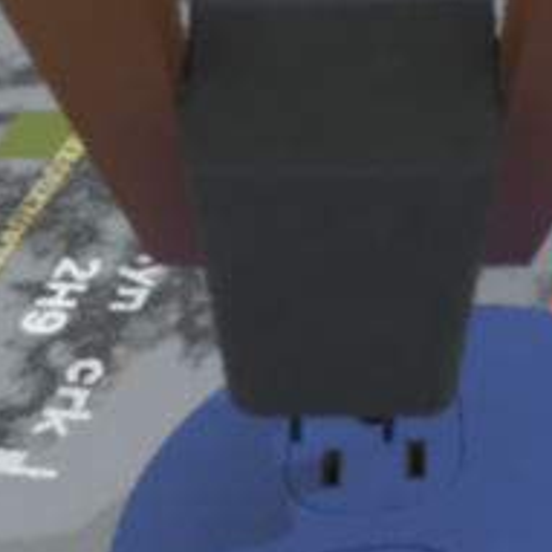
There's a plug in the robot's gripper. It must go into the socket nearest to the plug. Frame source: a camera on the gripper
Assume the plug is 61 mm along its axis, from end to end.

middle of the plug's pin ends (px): (342, 393)
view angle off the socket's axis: 45°
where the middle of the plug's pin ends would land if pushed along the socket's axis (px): (356, 451)
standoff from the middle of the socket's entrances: 12 mm
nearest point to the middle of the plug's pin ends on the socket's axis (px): (360, 379)
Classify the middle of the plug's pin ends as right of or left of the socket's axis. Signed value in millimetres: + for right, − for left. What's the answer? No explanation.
-3
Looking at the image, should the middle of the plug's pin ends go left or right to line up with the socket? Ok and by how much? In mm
right, 3 mm
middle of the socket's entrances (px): (373, 438)
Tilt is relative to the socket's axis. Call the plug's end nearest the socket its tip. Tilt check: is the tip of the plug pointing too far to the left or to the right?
left
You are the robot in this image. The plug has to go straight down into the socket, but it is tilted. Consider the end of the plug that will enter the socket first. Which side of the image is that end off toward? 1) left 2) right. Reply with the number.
1
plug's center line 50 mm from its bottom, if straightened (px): (258, 49)
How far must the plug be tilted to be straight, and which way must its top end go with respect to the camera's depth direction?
18 degrees, top end away from the camera
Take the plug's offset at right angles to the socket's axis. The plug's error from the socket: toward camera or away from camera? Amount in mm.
Toward camera, 2 mm.
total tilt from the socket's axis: 19°
